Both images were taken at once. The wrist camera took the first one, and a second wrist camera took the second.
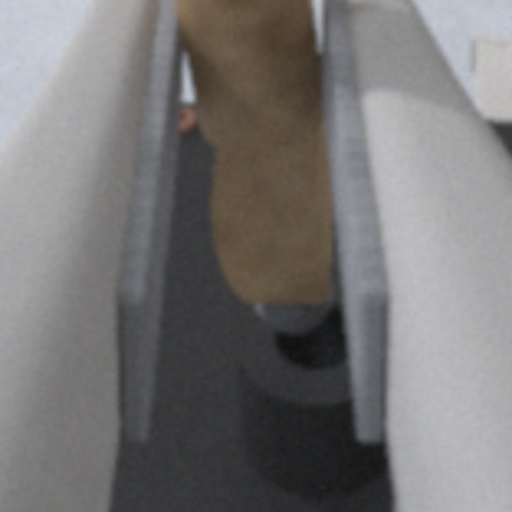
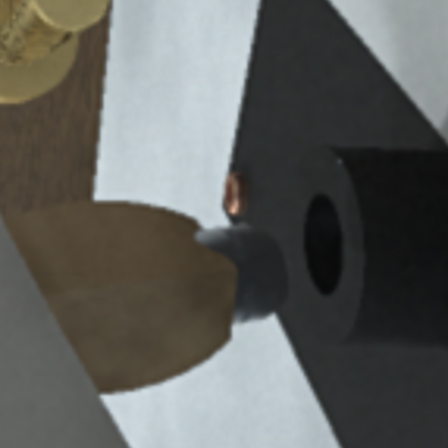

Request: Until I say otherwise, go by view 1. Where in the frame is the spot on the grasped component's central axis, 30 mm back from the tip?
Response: [255, 63]
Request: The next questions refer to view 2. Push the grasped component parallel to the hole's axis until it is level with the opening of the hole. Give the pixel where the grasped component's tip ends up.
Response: [325, 271]
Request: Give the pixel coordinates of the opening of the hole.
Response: [323, 243]
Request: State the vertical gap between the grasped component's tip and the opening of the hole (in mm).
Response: 4.7 mm
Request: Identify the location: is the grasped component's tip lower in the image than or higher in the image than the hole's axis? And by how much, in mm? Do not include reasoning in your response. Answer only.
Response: lower, 2.2 mm
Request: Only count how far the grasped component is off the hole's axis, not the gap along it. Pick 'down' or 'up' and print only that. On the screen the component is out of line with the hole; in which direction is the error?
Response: down
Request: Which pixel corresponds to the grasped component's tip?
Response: [270, 269]
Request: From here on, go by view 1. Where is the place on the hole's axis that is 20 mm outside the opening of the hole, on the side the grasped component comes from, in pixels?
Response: [308, 157]
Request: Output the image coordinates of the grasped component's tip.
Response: [295, 304]
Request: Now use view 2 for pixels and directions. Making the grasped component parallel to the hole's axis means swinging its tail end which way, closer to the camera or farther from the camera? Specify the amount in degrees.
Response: farther, 6.4°
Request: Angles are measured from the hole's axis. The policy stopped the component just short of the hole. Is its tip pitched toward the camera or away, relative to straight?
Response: Its tip is pitched away from the camera.
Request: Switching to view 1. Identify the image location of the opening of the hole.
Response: [316, 335]
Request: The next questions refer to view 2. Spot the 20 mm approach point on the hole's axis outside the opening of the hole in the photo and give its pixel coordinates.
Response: [85, 236]
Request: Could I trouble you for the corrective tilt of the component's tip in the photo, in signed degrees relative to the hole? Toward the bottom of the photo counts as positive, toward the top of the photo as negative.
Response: +8.6°
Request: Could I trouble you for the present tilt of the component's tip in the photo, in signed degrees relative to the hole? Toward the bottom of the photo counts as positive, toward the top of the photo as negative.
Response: -8.6°
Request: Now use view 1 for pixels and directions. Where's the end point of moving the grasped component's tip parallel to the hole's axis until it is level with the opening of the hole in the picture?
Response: [297, 345]
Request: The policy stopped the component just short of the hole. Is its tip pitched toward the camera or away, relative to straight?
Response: Its tip is pitched away from the camera.
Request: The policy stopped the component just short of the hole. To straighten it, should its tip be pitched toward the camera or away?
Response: Its tip should be pitched toward the camera.
